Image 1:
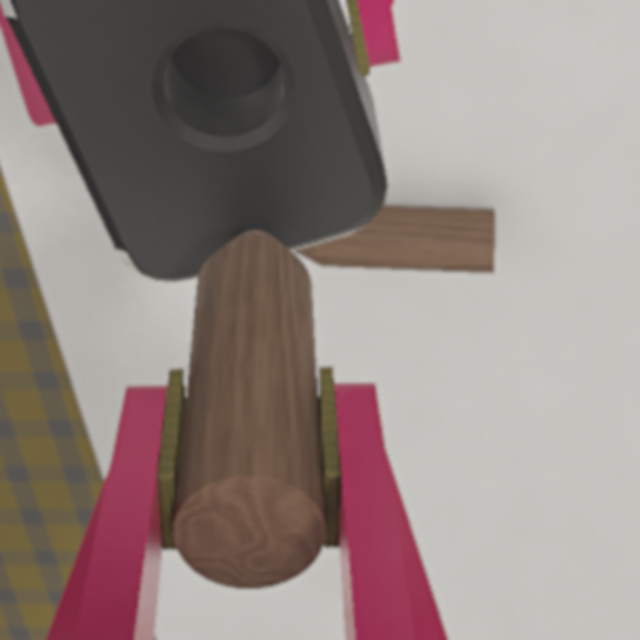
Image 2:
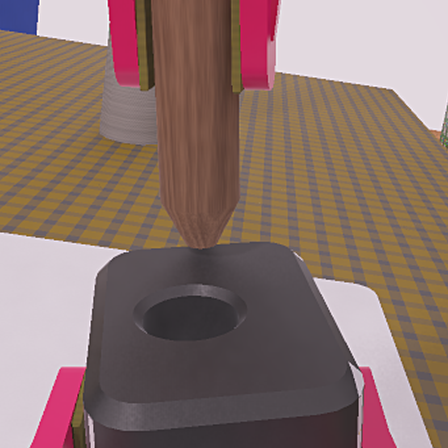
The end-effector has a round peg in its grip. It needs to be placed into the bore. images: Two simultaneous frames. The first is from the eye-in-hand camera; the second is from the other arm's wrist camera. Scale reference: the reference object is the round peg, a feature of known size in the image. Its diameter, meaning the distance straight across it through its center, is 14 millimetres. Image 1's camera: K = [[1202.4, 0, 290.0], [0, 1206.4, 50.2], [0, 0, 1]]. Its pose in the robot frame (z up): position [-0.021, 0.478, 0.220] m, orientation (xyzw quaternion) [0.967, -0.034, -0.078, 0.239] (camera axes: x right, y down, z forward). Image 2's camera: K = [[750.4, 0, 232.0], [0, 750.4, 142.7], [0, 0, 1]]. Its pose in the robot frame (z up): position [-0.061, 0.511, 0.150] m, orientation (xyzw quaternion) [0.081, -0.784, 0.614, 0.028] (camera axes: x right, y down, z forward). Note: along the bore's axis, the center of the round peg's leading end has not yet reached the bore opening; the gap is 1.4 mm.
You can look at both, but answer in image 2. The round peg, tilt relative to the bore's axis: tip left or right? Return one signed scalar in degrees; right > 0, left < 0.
0
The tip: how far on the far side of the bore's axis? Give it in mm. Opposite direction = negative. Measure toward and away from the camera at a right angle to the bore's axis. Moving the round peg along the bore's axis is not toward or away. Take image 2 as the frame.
22.1
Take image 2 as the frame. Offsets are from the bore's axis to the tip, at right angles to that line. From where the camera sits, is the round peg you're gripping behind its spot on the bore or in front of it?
Behind
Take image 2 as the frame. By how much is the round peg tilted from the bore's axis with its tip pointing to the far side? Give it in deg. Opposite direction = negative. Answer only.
0
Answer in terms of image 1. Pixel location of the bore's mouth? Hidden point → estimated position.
(223, 88)
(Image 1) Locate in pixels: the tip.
(255, 249)
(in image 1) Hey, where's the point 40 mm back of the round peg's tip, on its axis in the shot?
(250, 487)
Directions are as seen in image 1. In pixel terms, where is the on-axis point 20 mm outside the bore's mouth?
(217, 174)
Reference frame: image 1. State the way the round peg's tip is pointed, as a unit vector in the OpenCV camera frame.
[-0.02, -0.42, 0.91]
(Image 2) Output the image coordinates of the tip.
(201, 242)
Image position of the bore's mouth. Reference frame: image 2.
(190, 310)
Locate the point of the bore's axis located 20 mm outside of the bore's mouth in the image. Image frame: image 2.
(185, 184)
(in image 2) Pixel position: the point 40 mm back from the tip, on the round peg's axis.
(194, 14)
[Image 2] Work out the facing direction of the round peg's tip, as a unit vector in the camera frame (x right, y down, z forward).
[0.02, 0.96, 0.28]
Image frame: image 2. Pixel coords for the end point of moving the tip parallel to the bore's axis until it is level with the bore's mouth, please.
(201, 249)
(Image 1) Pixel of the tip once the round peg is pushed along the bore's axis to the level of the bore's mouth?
(255, 243)
